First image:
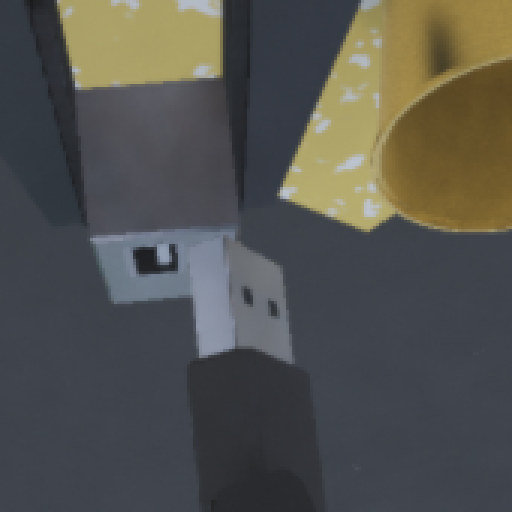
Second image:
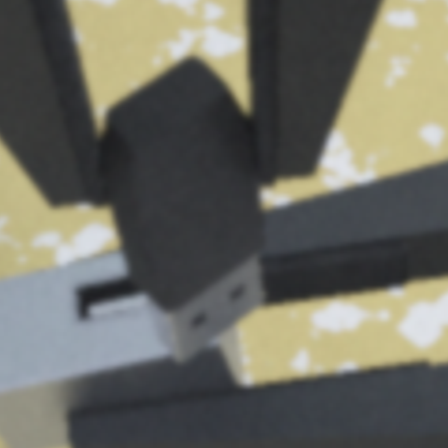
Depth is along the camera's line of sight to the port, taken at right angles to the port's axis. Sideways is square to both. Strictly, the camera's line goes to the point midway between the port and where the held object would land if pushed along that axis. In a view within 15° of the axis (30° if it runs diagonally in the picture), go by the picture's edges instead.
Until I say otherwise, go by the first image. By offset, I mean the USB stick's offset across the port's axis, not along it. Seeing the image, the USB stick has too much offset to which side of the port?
The right

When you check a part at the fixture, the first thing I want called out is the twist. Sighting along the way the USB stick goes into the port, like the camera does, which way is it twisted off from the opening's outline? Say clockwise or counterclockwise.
counterclockwise

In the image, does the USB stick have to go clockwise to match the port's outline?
Yes.

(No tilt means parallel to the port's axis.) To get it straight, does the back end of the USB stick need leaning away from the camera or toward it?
Away from the camera

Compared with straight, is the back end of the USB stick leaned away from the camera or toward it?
Toward the camera

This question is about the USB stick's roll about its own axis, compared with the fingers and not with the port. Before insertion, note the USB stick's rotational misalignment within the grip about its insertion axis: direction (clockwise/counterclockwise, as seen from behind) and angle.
Counterclockwise, 31°

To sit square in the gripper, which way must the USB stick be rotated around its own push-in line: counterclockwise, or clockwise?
It must be rotated clockwise, by 31 degrees.

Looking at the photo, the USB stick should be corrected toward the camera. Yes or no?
No
